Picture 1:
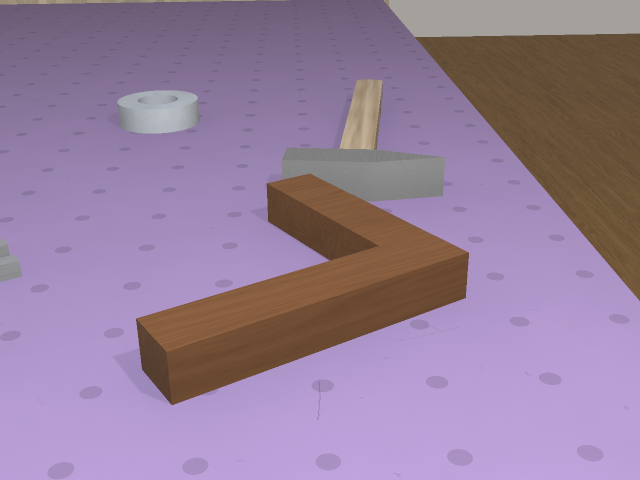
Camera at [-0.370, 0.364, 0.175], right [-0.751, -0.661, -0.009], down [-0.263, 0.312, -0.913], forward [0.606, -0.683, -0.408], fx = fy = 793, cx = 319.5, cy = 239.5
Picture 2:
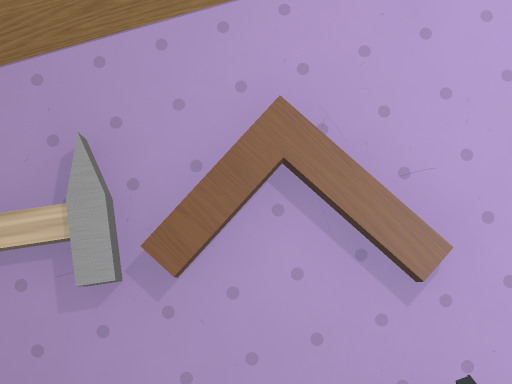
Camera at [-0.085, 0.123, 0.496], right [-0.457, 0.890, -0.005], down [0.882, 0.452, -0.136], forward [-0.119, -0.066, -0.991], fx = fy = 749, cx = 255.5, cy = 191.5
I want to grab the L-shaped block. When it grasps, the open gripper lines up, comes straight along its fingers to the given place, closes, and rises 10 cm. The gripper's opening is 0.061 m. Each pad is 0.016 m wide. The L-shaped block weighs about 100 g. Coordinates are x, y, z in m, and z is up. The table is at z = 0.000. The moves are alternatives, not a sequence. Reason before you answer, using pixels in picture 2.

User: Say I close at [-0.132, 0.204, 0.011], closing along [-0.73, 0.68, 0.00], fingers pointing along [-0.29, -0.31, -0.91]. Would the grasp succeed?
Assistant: Open fingertips: [361, 303] and [449, 271]
Their height above the table: 0.011 m
Way in: clear.
The fingers overlap it by 0.011 m from their tips.
They only catch its edge, so the first finger pushes it aside.
Answer: No.

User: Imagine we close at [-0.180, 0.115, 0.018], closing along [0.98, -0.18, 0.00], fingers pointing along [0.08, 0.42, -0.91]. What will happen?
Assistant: Open fingertips: [287, 194] and [344, 121]
Their height above the table: 0.018 m
Way in: clear.
The fingers overlap it by 0.010 m from their tips.
Width at the pads: 0.030 m
Once gripped, the pads press on it about 5° from head-on.
Weight: about 100 g
Center of mass: [292, 195]
The pads can hold that.
Answer: It's held firmly, and lifts cleanly.

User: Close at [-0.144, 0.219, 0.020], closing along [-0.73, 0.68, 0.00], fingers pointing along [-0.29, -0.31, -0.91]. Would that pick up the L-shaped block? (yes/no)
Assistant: Open fingertips: [392, 297] and [482, 264]
Their height above the table: 0.020 m
Way in: clear.
The fingers overlap it by 0.002 m from their tips.
They meet a corner or a slope.
That's too steep for friction to hold.
Answer: no

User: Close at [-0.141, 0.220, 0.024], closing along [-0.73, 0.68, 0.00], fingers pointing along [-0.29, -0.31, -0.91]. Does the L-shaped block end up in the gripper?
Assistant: Open fingertips: [393, 303] and [484, 270]
Their height above the table: 0.024 m
Way in: clear.
Between the pads: nothing. They close 0.004 m short of it.
Answer: No

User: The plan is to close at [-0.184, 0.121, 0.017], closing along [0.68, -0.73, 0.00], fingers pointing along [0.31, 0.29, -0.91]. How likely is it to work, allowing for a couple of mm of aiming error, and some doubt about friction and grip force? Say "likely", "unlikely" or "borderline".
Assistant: Open fingertips: [281, 169] and [371, 144]
Their height above the table: 0.017 m
Way in: a finger hits the L-shaped block at [275, 151].
Answer: unlikely
